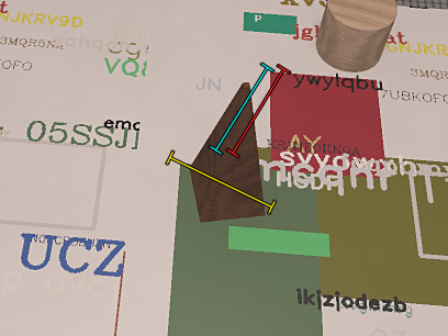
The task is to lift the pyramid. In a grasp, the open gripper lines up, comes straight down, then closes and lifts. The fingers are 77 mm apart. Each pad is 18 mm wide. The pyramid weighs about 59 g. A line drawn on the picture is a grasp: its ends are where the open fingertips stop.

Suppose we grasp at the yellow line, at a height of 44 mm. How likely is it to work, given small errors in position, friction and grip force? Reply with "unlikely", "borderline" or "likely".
unlikely
